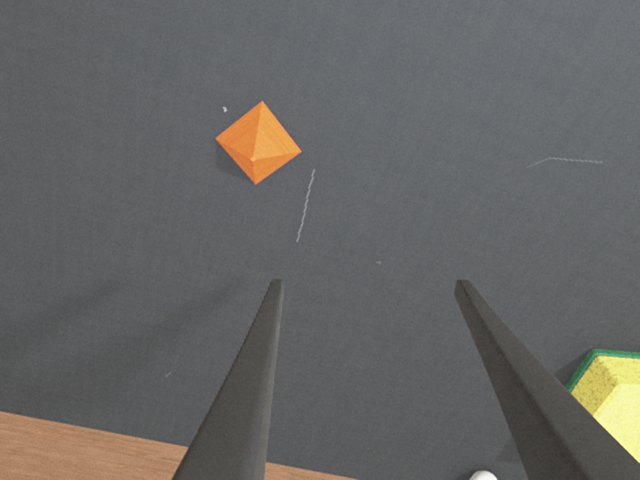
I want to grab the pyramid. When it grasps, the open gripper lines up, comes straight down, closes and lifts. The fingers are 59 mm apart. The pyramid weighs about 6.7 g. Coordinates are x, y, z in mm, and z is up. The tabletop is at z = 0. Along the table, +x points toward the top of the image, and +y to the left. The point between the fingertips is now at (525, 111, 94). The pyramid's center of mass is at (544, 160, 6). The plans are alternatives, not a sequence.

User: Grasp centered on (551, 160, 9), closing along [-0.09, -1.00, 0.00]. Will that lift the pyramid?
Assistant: No

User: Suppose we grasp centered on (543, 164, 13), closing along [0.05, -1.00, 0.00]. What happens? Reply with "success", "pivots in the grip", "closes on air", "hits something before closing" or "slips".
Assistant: slips

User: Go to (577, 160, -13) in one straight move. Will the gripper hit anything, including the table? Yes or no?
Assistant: Yes

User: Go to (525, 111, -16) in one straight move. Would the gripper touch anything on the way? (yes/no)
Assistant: yes
